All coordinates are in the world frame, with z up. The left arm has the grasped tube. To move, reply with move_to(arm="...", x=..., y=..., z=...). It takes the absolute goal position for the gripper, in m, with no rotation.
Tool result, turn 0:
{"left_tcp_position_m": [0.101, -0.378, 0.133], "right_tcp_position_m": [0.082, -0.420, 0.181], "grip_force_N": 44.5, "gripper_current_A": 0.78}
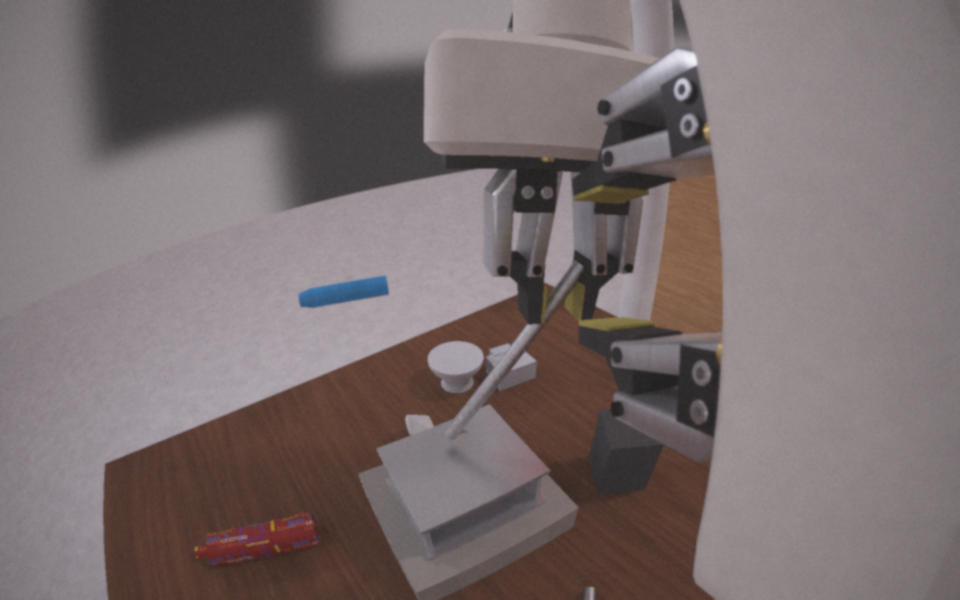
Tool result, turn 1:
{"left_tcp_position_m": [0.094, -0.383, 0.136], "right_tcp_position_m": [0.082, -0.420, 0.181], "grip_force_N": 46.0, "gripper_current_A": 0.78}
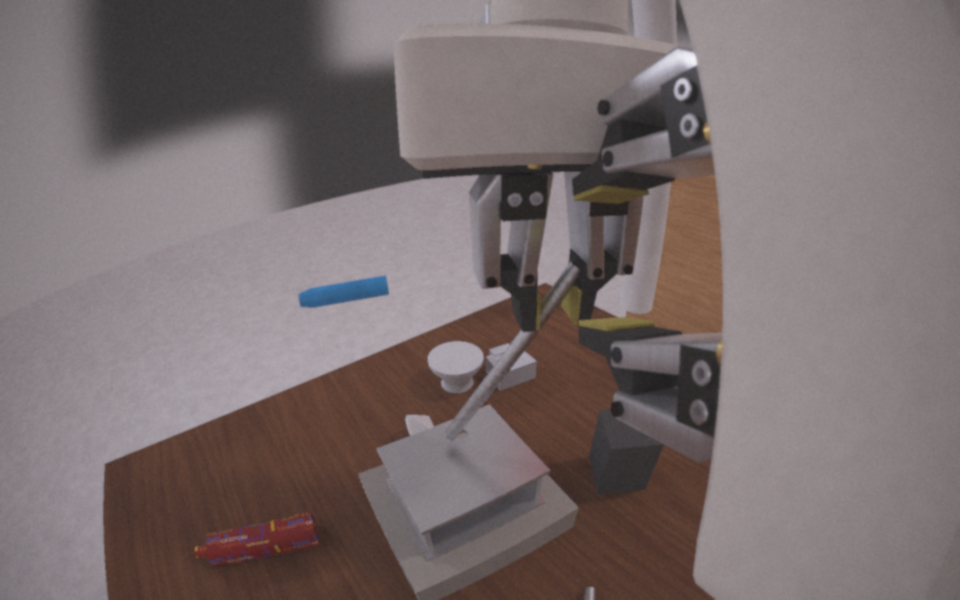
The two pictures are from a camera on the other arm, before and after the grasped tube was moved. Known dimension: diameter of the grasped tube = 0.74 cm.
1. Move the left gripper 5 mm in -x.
move_to(arm="left", x=0.089, y=-0.383, z=0.136)
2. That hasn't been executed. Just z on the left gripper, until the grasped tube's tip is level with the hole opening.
move_to(arm="left", x=0.094, y=-0.383, z=0.128)
